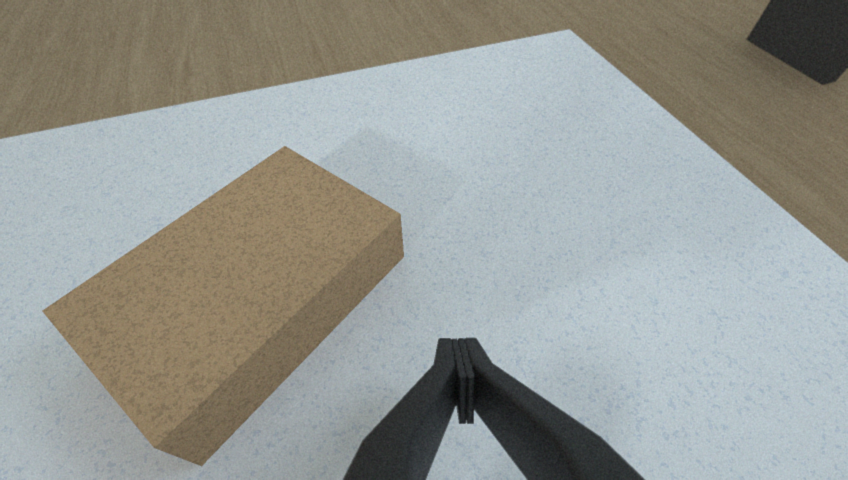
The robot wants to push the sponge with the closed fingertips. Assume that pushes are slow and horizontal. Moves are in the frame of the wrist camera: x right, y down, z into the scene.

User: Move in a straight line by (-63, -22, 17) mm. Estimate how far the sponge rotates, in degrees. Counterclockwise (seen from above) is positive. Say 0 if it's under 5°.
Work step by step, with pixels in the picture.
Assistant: The push goes from (457, 357) to (281, 283).
In the picture, it goes mostly left.
The center of mass is at (250, 279). Projected to the push's height, it's at (242, 267).
The push's line passes through the center of mass.
Pushing left, through the center of mass, slides it with almost no turn.
Answer: 0

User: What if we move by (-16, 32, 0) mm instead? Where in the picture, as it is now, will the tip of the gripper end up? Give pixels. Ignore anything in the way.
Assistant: (407, 457)

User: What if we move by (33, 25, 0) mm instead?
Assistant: (560, 436)

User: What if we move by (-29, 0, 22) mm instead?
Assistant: (376, 339)
